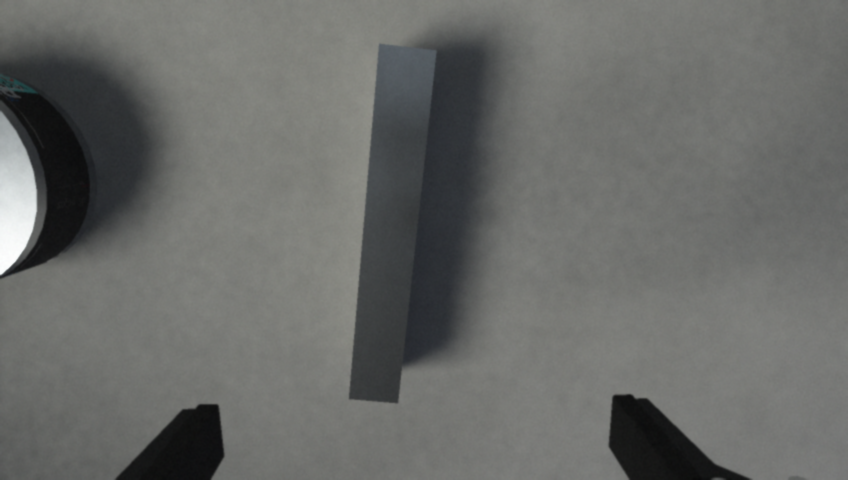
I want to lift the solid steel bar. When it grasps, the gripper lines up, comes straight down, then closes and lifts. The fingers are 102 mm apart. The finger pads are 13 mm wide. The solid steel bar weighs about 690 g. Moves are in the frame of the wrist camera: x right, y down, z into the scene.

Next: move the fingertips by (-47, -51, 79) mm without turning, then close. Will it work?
Yes

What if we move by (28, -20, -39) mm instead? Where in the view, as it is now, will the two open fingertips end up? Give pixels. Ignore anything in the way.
(285, 405) and (839, 392)

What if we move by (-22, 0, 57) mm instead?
(225, 371) and (494, 365)

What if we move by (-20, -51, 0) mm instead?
(144, 234) and (533, 227)

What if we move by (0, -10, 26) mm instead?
(256, 367) and (578, 360)
